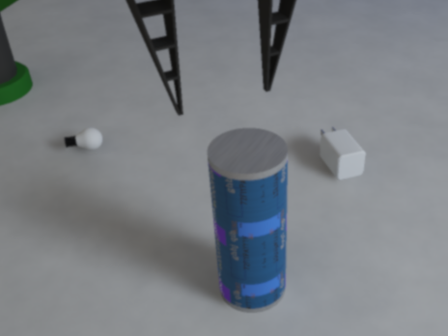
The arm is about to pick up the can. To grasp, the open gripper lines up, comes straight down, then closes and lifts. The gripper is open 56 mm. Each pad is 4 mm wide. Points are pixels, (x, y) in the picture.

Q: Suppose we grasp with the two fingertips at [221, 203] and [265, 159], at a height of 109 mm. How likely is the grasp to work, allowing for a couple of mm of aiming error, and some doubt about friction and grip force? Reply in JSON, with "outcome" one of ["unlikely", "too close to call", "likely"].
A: {"outcome": "too close to call"}
